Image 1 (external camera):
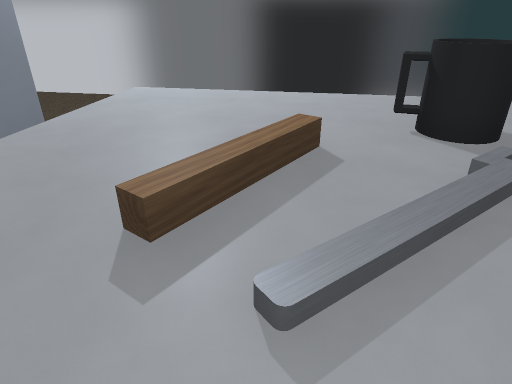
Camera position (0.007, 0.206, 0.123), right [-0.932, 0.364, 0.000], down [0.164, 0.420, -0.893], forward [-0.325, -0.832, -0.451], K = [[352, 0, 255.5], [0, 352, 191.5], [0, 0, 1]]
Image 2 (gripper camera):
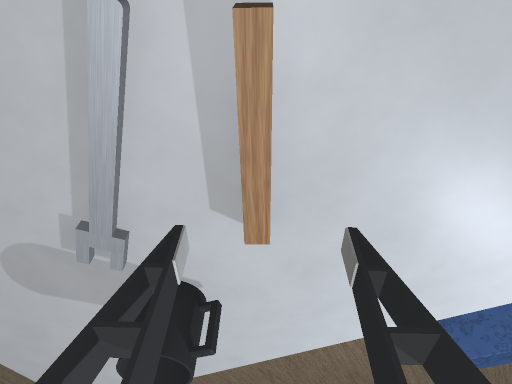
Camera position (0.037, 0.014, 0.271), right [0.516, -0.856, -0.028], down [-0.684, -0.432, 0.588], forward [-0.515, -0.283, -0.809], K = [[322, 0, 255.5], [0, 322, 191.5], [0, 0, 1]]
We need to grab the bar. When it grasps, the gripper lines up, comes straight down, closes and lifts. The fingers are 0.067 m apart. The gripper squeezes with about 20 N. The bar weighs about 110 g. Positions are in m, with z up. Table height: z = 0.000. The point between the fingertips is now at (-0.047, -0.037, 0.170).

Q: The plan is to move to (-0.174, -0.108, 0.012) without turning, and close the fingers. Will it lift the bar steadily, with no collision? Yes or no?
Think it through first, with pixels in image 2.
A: Open fingertips: (228, 232) and (289, 233)
Their height above the table: 0.012 m
Way in: clear.
The fingers overlap it by 0.018 m from their tips.
Width at the pads: 0.026 m
Once gripped, the pads press on it head-on.
Weight: about 110 g
Center of mass: (256, 145), 0.107 m horizontally from the middle of where it's gripped
The pads can hold that.
Answer: Yes
